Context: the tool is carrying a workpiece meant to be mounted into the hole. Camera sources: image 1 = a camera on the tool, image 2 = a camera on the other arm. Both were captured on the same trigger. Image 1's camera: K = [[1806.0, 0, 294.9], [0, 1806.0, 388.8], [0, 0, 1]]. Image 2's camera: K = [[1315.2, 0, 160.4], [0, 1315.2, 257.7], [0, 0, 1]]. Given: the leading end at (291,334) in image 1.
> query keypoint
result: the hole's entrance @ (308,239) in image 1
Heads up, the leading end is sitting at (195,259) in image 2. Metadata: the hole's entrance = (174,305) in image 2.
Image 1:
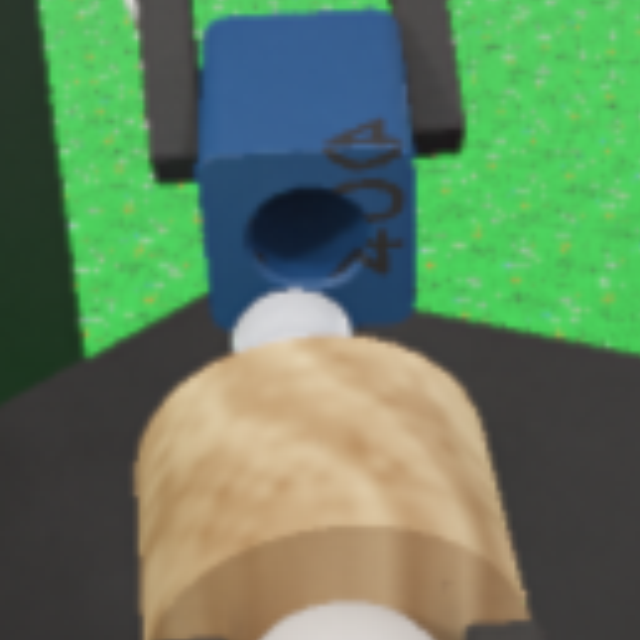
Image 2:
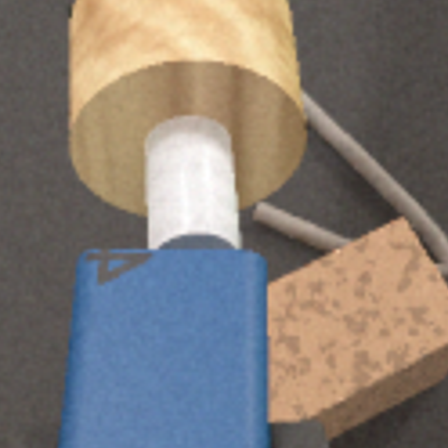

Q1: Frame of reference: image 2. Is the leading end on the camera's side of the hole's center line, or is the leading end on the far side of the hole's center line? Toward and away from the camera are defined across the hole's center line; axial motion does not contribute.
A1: Far side

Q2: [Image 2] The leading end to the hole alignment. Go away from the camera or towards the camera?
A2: Towards

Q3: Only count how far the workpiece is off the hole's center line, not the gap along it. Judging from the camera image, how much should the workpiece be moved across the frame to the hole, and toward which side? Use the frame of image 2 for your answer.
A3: 2.4 mm toward the left

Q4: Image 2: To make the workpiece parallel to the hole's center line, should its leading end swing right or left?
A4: Left
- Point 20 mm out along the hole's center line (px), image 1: (313,364)
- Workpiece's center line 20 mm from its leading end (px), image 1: (311,469)
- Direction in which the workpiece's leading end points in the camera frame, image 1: [-0.09, -0.66, 0.74]
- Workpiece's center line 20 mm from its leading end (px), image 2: (188,145)
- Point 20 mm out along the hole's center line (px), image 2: (180,181)
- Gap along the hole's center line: 10.3 mm
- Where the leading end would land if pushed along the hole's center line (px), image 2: (193,325)
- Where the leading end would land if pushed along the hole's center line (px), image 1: (289,272)
